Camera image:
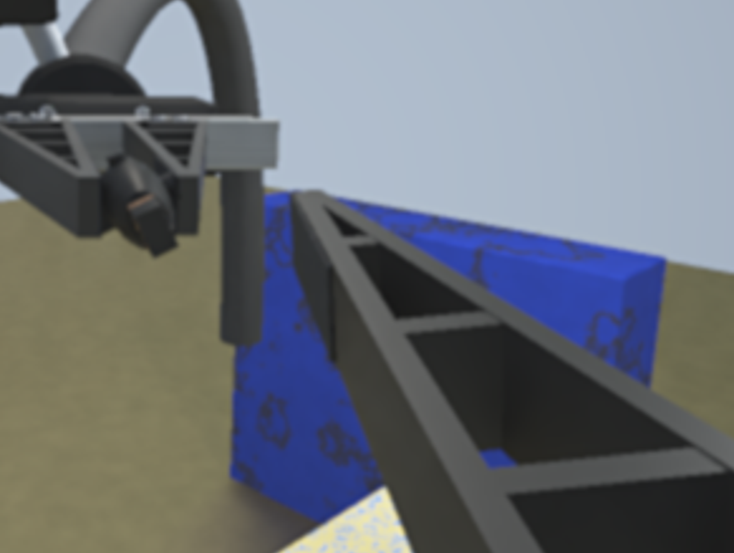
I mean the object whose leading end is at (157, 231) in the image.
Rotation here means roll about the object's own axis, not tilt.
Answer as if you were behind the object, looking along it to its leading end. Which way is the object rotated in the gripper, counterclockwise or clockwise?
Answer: clockwise

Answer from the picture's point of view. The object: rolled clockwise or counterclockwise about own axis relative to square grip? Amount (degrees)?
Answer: counterclockwise, 25 degrees
